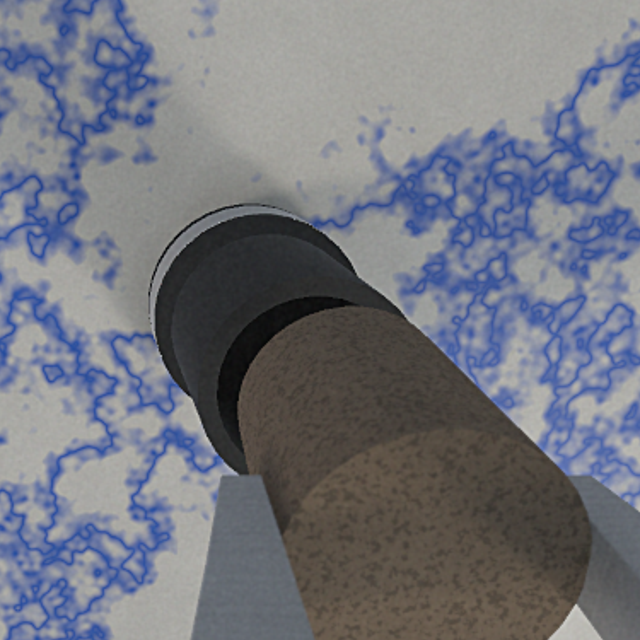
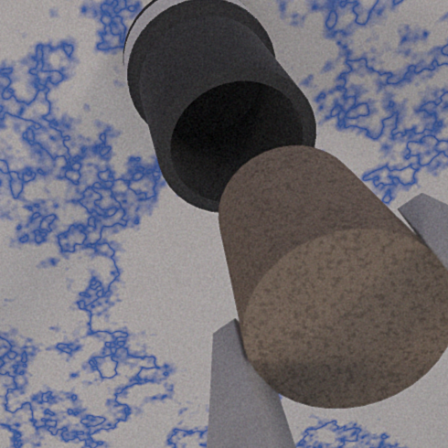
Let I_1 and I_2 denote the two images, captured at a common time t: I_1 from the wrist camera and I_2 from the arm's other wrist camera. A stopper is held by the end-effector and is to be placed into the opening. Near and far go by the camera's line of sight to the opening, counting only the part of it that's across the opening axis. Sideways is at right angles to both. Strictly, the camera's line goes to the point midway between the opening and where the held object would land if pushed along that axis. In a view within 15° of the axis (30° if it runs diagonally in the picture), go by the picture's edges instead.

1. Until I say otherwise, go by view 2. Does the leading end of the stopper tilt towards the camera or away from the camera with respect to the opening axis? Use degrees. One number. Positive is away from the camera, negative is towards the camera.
7
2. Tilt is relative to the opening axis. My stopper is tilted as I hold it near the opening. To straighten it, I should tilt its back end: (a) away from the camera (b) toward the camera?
a
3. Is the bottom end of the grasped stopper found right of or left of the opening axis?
right
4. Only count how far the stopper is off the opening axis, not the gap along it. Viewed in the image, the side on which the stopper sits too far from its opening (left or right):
Right
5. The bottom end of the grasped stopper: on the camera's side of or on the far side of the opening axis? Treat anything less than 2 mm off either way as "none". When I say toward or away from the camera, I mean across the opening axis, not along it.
far side
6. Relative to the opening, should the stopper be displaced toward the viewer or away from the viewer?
Toward the viewer
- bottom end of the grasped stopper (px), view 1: (342, 405)
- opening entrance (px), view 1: (311, 389)
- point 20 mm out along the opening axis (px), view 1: (342, 429)
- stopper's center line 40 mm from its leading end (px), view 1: (428, 563)
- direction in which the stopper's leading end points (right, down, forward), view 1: [0.00, -0.41, 0.91]
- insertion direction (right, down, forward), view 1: [-0.02, -0.30, 0.95]
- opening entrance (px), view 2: (236, 144)
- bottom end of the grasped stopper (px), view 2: (289, 212)
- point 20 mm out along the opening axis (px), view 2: (256, 184)
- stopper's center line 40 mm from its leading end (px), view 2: (347, 319)
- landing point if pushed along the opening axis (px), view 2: (258, 156)
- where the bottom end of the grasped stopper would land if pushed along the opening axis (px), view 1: (301, 354)
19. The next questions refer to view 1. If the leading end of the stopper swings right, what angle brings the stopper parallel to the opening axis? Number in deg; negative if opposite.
-1
